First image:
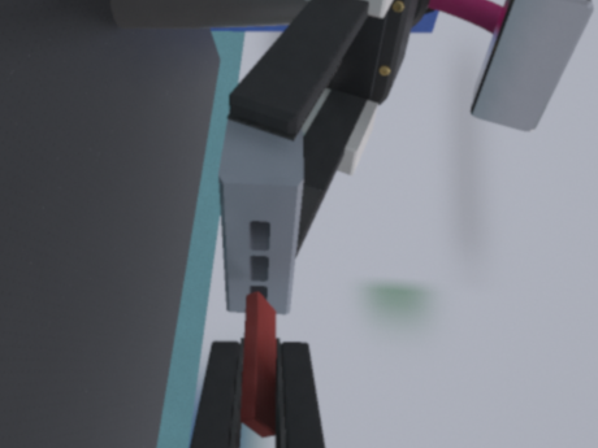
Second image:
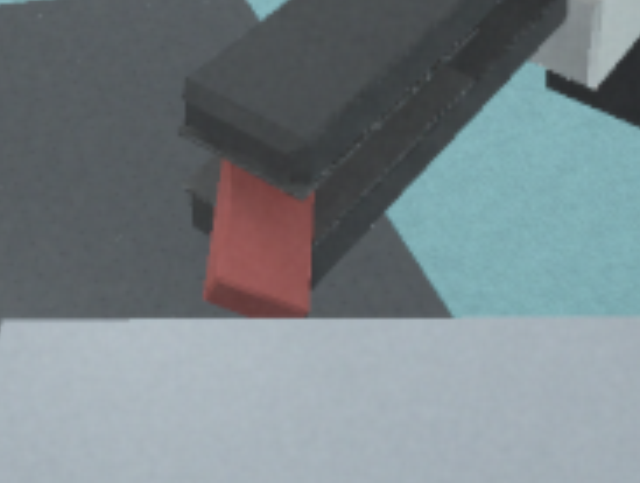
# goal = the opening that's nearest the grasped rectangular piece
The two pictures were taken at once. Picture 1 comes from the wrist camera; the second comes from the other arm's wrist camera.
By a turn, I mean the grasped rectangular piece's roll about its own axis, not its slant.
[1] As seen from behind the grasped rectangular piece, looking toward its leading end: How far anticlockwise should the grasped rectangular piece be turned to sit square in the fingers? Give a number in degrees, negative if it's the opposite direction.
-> -27.0

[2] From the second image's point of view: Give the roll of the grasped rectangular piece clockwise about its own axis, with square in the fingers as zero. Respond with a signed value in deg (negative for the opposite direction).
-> +27.0

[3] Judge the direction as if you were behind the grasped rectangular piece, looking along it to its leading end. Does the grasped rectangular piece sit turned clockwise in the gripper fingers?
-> No

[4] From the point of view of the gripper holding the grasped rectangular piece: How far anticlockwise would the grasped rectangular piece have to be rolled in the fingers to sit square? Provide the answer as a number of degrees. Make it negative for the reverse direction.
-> -27.0
